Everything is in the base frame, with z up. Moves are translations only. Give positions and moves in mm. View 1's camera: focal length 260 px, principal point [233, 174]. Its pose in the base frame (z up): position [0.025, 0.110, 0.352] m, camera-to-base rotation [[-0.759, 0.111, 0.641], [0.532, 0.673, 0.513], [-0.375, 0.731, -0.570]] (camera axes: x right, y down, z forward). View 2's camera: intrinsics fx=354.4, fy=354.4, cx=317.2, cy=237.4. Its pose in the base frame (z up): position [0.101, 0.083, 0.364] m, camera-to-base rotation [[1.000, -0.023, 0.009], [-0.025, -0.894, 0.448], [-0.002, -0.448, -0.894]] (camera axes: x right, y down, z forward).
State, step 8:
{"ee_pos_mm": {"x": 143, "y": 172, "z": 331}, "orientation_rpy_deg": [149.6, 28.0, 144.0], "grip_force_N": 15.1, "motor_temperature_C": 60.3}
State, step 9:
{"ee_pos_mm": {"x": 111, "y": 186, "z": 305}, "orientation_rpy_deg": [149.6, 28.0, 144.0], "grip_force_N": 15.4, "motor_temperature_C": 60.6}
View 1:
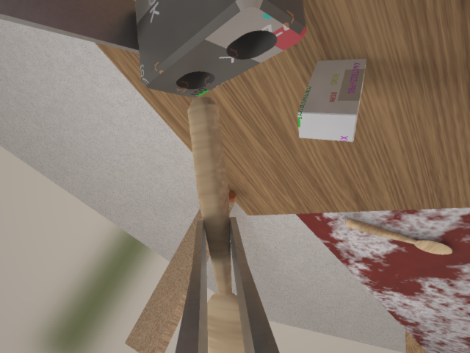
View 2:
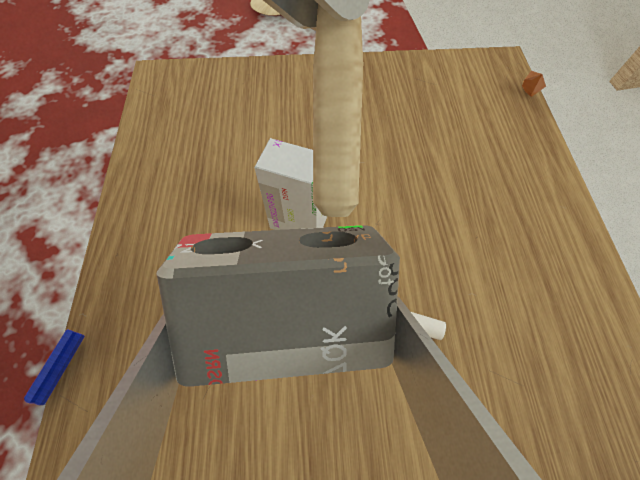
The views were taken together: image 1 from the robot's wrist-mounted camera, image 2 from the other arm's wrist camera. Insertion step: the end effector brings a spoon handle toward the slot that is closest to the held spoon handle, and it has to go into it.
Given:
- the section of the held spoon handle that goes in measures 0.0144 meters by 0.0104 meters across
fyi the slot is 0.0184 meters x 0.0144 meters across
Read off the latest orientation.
[149.6, 28.0, 144.0]

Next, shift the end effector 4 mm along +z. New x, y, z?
{"x": 111, "y": 186, "z": 309}

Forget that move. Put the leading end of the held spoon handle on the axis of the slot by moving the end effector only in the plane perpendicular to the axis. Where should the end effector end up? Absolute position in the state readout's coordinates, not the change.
{"x": 108, "y": 182, "z": 309}

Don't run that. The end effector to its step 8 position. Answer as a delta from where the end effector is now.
{"x": 32, "y": -14, "z": 26}
